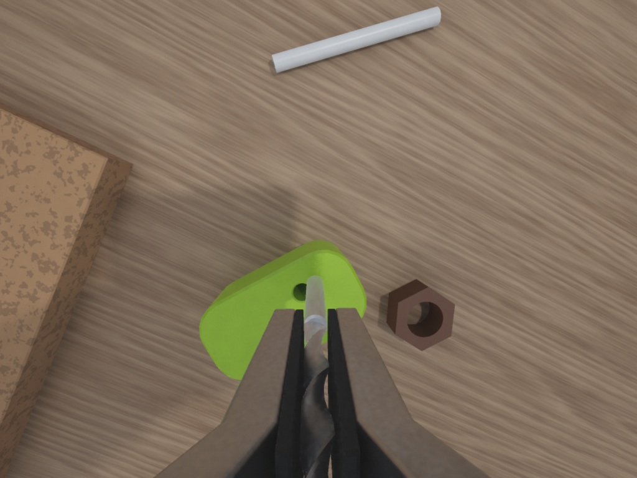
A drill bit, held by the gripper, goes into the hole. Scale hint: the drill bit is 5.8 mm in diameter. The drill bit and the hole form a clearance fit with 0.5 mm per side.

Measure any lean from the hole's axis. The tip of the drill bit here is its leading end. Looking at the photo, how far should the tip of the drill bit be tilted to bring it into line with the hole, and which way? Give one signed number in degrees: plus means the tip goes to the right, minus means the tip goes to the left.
-3°
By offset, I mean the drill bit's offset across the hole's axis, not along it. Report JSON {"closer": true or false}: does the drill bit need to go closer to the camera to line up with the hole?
{"closer": false}
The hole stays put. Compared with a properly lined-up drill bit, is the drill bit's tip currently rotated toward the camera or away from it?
The tip is rotated 3° toward the camera.
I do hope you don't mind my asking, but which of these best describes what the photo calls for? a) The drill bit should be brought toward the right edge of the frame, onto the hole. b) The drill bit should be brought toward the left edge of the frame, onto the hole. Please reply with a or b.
b
